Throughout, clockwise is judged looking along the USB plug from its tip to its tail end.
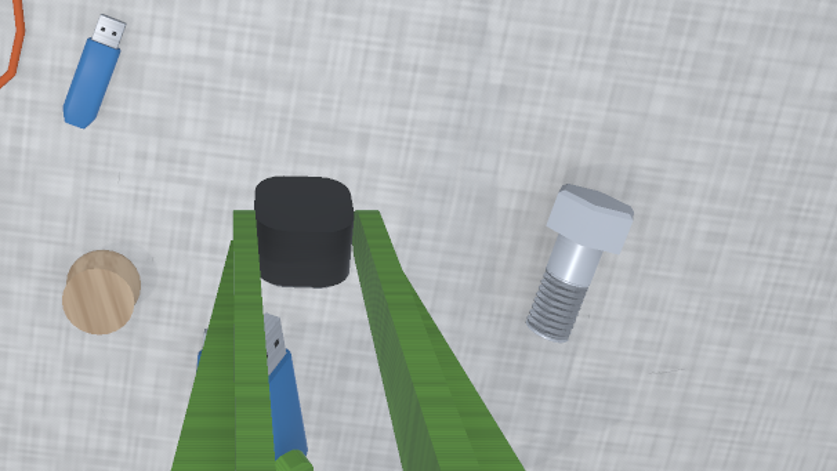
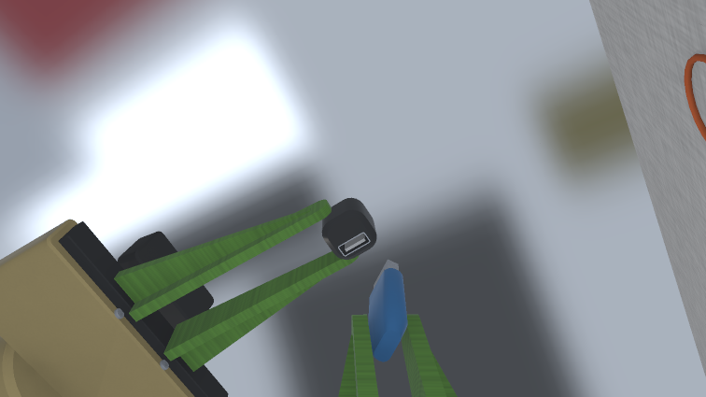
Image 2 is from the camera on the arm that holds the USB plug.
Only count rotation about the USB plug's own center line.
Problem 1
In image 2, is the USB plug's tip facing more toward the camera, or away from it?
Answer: Away

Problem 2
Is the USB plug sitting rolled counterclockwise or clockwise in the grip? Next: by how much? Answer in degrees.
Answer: Counterclockwise, 25°
